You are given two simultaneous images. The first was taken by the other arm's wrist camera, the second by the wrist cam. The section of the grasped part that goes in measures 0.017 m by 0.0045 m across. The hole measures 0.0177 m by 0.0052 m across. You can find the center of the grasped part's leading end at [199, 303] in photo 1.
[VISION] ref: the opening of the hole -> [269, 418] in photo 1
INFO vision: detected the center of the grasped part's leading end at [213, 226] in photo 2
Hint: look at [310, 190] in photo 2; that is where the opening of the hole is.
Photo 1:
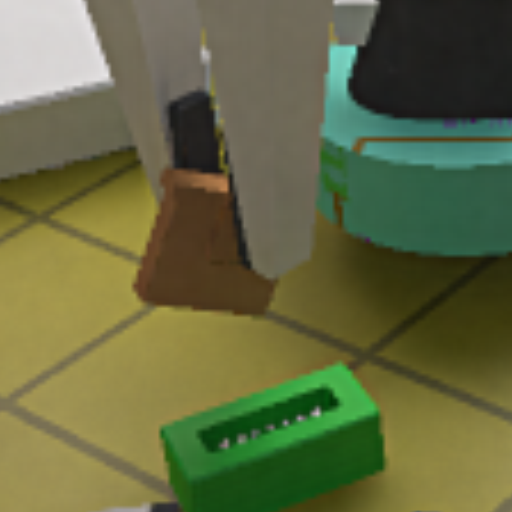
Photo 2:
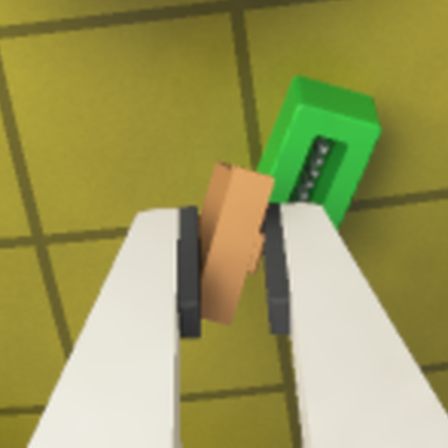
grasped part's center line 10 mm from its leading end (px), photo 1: [223, 233]
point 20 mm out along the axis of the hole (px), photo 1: [249, 284]
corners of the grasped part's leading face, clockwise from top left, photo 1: [130, 287], [253, 302], [265, 319], [141, 304]
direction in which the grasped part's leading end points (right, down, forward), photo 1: [-0.35, 0.90, 0.25]
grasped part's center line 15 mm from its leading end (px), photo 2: [230, 245]
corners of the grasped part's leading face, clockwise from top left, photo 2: [216, 160], [248, 169], [211, 291], [179, 283]
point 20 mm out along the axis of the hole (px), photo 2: [322, 275]
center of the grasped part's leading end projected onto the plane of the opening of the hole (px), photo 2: [213, 183]
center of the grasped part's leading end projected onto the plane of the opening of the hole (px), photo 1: [211, 371]
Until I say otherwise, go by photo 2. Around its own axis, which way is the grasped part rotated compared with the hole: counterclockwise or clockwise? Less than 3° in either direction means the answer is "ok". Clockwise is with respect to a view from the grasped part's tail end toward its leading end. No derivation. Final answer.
ok
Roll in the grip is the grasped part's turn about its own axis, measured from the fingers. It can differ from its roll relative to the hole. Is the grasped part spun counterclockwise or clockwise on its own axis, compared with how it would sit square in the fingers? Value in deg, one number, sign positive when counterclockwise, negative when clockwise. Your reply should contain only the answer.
-19
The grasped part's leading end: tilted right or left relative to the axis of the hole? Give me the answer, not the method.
left
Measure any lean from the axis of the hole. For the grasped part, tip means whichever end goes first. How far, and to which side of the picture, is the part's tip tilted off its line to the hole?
10° to the left
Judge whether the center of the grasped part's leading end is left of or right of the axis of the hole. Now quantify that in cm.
left, 1.4 cm
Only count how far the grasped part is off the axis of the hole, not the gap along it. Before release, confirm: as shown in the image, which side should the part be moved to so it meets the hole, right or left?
Right
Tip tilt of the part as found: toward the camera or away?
As found, the tip is tilted 25° away from the camera.
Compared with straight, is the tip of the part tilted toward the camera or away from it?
The tip is tilted 25° away from the camera.
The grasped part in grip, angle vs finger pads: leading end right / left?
left
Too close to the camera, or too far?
Too close.
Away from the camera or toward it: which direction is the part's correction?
Away from the camera.
